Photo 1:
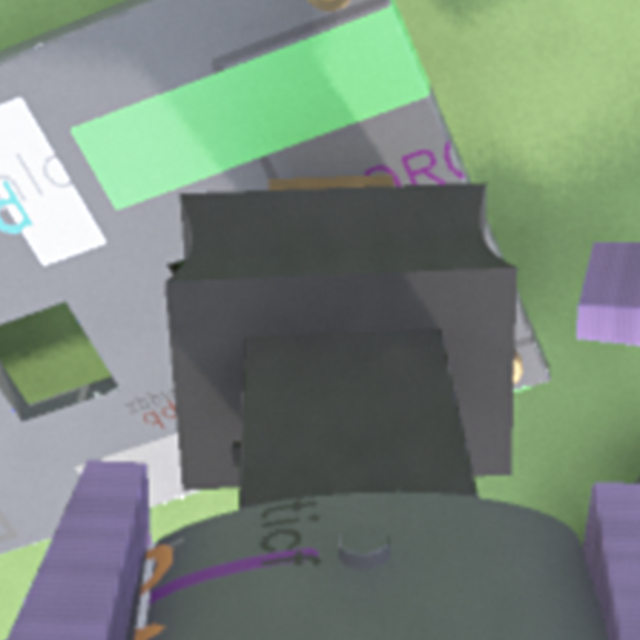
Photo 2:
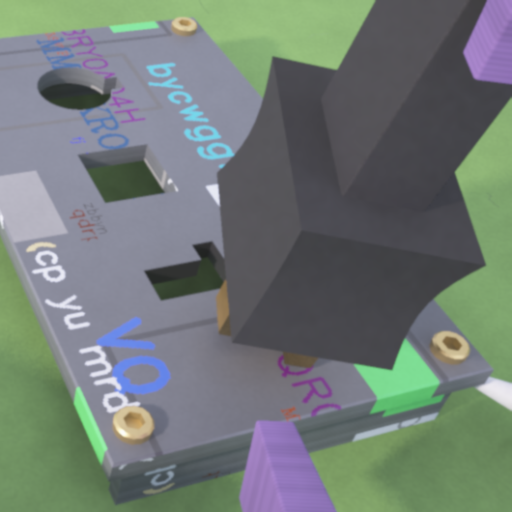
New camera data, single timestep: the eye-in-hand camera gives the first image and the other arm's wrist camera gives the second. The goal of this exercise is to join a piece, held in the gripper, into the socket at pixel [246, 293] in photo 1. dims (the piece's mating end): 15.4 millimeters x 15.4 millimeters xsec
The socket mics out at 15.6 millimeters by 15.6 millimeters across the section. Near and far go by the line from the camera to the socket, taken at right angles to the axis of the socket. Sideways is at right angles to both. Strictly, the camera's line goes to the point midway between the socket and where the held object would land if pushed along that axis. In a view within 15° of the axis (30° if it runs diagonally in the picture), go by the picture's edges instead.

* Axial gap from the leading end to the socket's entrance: 1.7 mm

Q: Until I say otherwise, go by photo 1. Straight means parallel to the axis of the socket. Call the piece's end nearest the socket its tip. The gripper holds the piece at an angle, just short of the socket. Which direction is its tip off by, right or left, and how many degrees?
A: Left, 3 degrees

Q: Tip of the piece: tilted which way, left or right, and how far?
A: 3° to the left

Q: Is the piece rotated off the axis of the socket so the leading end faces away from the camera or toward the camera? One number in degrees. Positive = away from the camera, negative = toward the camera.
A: 8

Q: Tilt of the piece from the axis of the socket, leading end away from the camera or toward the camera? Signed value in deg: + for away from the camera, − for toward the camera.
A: 8
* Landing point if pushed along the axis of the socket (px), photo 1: x=332, y=225
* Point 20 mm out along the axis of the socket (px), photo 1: x=230, y=384
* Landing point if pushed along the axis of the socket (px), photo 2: x=257, y=331

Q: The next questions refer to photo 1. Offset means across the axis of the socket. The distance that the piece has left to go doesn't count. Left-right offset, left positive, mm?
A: -9.9 mm
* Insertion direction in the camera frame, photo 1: [0.01, -0.53, 0.85]

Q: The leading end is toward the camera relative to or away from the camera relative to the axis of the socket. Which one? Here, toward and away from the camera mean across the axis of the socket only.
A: Toward
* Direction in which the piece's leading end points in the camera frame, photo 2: [-0.20, 0.62, 0.76]
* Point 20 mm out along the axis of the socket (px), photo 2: x=216, y=189
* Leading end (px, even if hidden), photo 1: x=332, y=231
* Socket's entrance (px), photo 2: x=192, y=277

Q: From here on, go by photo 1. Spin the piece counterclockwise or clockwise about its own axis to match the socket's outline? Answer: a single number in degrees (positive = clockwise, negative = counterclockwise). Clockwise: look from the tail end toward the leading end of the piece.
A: -22

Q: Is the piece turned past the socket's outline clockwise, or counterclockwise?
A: clockwise
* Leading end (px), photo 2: x=259, y=324

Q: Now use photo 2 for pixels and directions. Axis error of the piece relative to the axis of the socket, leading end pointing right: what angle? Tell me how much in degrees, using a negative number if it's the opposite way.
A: -8

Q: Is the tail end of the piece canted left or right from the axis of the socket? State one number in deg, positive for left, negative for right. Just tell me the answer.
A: -8
